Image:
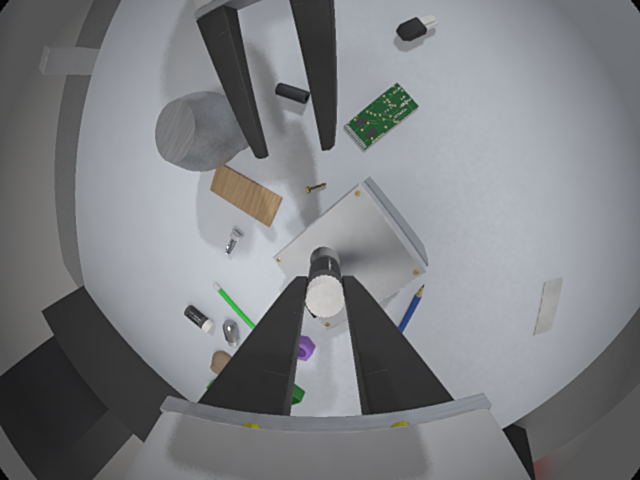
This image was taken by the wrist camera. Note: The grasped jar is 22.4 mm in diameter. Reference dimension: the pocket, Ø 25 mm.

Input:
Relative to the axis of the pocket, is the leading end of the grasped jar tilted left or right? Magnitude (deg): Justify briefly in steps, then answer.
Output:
Leading end at x=324, y=268
50 mm back along its center line: x=325, y=298
If it were straight, that would be at x=292, y=295
The difference has a component of 30.5 px right
At about 1.63 px/mm, that's 30.5 / 1.63 = 18.7 mm
Its tail end leans asin(18.7 / 50) = 22° that way, so its leading end points left
Answer: 22° left
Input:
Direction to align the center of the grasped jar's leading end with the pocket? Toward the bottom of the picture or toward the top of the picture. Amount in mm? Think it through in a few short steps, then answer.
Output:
Leading end at x=324, y=268, pocket at x=324, y=262
Gap along the axis ≈ 5.3 mm
Pushed straight in, it lands at x=327, y=266
Its miss has a component of 3.7 px toward the bottom of the picture
Scale that way ≈ 1.23 px/mm
Offset = 3.7 / 1.23 = 3.0 mm
Answer: 3.0 mm up
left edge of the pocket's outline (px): x=310, y=260
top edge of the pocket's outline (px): x=324, y=246
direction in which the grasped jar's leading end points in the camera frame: [0.01, -0.23, 0.97]
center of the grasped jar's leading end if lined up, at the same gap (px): x=322, y=264
